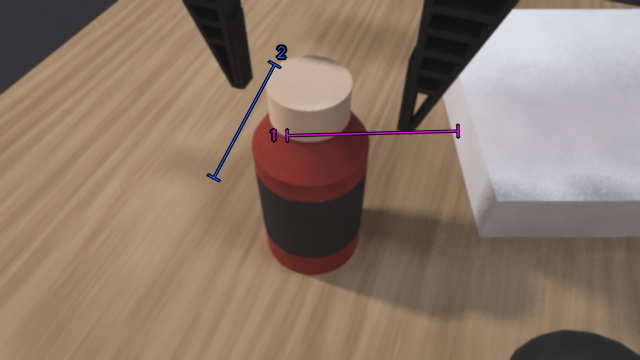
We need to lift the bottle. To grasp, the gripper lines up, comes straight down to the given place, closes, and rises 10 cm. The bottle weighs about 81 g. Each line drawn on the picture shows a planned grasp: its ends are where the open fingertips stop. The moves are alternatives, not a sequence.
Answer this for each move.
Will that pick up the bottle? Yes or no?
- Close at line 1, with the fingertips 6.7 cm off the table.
No
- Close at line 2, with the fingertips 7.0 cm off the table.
No
